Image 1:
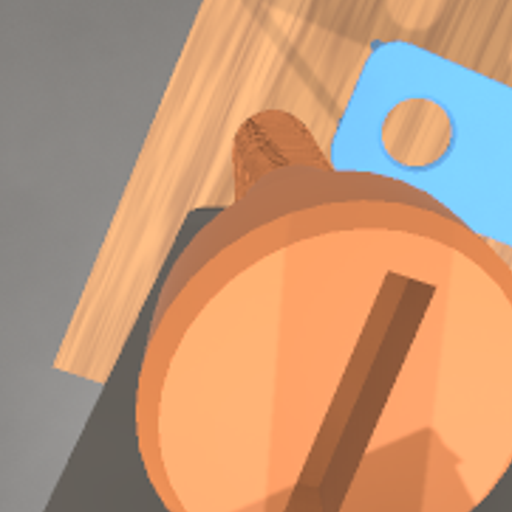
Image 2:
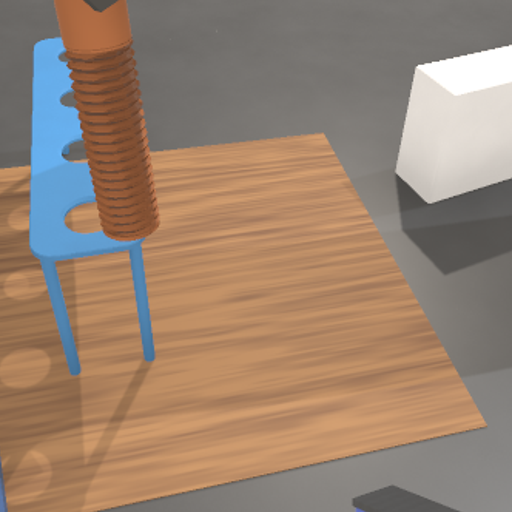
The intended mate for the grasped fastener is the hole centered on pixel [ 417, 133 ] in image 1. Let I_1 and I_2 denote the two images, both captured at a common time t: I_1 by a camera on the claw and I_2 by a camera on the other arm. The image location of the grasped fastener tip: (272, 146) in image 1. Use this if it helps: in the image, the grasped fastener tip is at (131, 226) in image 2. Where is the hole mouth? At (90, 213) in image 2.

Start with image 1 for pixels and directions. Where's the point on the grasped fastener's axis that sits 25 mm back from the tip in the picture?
(280, 169)
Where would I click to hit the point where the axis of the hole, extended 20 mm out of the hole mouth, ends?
(425, 145)
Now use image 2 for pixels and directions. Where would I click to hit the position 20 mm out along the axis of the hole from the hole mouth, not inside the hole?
(82, 173)
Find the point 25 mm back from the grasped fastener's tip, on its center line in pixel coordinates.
(119, 160)
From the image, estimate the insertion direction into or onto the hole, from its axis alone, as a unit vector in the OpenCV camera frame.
[-0.03, 0.77, 0.64]
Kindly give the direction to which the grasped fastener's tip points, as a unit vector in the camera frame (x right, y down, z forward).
[0.04, 0.85, 0.53]
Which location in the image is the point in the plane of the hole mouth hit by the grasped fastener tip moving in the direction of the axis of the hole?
(137, 271)
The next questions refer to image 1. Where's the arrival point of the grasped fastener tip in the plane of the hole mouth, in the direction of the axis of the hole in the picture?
(280, 133)
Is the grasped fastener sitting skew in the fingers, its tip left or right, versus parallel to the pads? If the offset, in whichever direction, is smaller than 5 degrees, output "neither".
left
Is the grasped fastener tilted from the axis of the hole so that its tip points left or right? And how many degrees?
9 degrees left
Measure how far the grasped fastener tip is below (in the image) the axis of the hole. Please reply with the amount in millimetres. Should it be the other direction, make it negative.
-0.8
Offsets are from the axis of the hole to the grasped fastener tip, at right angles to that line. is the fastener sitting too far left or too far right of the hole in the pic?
too far left
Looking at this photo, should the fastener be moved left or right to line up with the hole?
It should be moved right.
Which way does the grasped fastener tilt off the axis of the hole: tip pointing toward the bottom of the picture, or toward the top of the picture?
up
